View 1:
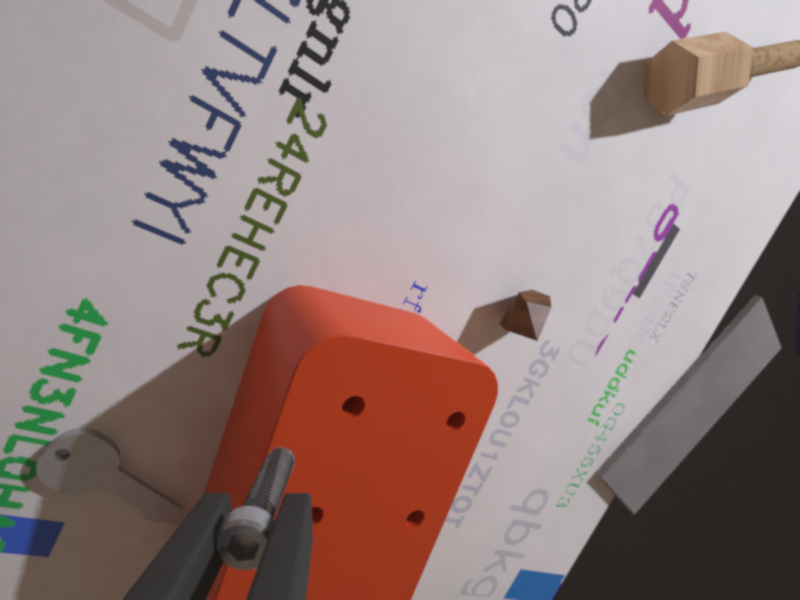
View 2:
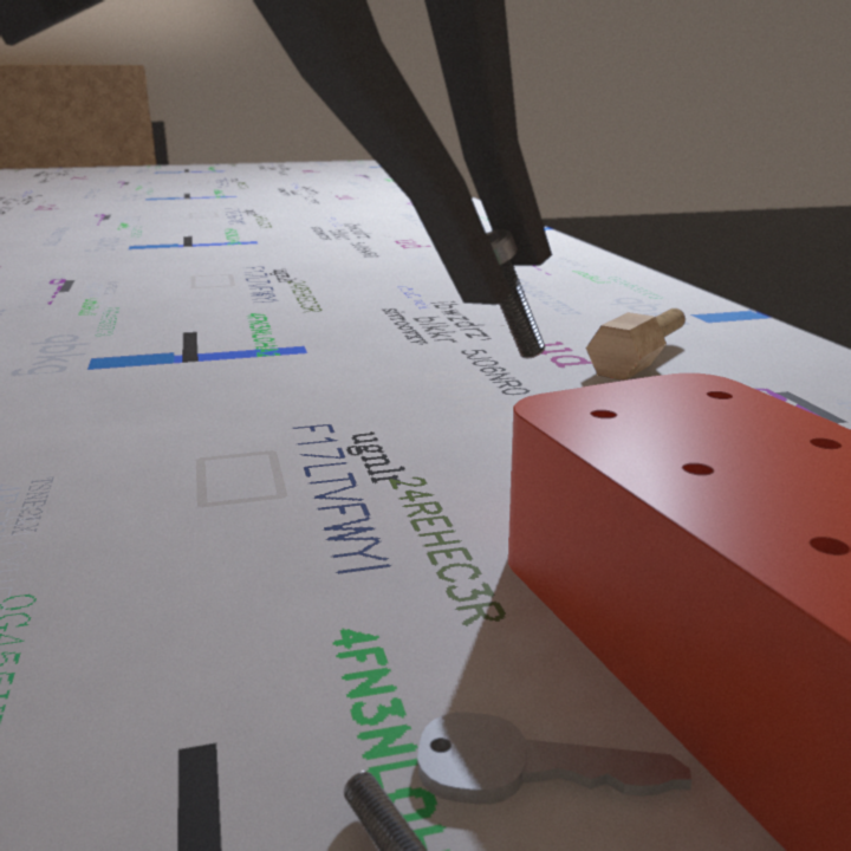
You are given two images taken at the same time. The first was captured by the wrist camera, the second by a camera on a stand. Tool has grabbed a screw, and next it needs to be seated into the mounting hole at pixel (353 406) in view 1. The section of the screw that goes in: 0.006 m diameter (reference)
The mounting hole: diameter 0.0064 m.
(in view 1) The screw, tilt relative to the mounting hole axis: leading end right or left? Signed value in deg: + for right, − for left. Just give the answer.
19
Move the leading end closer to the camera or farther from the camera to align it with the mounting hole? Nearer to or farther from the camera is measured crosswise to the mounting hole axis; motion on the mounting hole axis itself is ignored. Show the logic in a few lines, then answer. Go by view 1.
View 1: leading end at [281, 459], mounting hole at [353, 406]
View 2: leading end at [533, 351], mounting hole at [603, 414]
Let g be the gap along the axis, d the offset away from view 1's camera, and s the offset to the right in view 1
s ≈ -19.9 mm
In view 1 it looks 0.3 mm out along the axis: 0.59 g + 0.8 d + 0.1 s = 0.3
In view 2 it looks 12.2 mm out along the axis: 0.94 g - 0.08 d + 0.34 s = 12.2
Solving: g = 19.2 mm, d = -11.3 mm
Final answer: farther
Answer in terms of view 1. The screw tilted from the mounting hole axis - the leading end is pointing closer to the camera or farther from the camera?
farther
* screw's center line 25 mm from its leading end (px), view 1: [246, 538]
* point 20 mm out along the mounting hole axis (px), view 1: [382, 450]
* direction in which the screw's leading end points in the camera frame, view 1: [0.00, -0.20, 0.98]
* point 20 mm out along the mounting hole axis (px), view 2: [610, 331]
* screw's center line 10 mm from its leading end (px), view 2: [517, 312]
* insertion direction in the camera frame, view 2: [0.00, 0.93, 0.37]
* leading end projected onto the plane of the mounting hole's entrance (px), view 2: [529, 435]
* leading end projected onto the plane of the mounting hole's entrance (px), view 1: [264, 412]
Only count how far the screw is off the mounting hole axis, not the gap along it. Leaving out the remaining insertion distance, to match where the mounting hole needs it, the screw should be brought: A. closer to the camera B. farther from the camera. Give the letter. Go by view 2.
B
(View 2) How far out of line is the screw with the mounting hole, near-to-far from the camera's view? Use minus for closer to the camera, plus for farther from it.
-16.1 mm
